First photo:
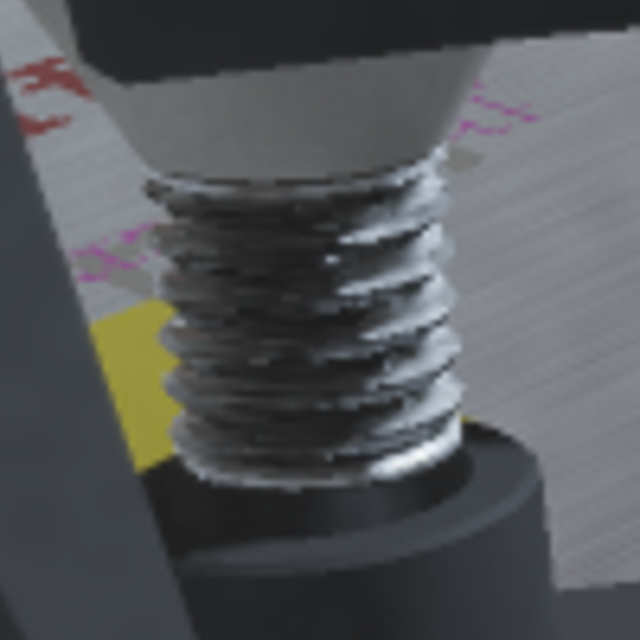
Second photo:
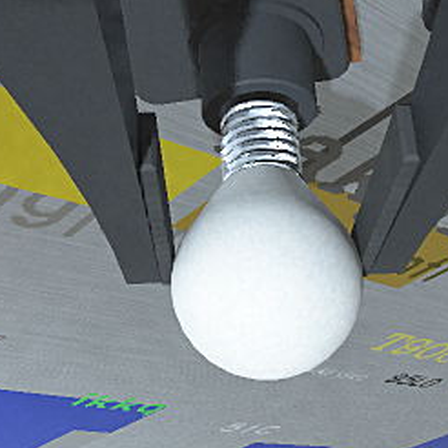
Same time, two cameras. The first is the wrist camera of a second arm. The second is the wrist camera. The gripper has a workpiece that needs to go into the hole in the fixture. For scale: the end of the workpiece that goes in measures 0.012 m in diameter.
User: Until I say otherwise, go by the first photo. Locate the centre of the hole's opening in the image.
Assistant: (320, 484)
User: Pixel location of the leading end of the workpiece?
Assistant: (319, 447)
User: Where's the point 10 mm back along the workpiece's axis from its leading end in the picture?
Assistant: (296, 192)
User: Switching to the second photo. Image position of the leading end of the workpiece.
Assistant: (258, 121)
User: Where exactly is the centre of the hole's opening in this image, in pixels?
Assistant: (259, 114)
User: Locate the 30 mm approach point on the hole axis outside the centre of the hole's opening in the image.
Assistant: (270, 296)
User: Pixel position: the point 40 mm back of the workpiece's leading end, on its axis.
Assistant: (270, 369)
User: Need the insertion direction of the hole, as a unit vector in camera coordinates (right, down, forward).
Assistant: [-0.01, -0.93, 0.36]
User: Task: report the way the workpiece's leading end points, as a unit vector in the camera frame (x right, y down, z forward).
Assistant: [0.00, -0.91, 0.42]
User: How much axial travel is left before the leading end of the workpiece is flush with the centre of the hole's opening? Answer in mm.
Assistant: 1 mm
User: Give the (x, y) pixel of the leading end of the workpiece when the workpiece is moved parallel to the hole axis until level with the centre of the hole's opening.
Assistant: (258, 113)
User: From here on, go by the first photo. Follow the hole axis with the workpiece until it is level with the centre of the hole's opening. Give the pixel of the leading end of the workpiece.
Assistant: (324, 482)
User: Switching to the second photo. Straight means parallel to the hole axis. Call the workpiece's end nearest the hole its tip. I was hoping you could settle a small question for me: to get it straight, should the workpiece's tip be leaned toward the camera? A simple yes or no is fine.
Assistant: Yes
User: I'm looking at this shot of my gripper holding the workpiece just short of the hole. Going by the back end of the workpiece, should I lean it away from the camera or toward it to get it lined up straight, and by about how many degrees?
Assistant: Away from the camera, 4°
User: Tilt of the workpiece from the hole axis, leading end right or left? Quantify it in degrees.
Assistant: 0°
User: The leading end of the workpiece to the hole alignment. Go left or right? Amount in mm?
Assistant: 0 mm
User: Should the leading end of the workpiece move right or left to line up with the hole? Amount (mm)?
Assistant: 0 mm
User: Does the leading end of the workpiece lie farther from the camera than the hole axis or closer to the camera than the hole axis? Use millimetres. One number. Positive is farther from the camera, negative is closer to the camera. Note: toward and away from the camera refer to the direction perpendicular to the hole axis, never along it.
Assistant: 0
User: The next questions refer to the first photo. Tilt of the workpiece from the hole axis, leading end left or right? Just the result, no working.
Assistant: left
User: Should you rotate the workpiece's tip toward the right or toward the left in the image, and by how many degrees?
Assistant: Toward the right, 4°
